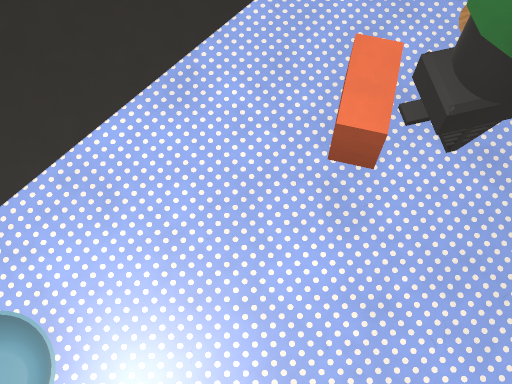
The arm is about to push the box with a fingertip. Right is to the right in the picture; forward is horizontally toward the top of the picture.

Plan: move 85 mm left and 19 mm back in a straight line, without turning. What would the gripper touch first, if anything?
The box
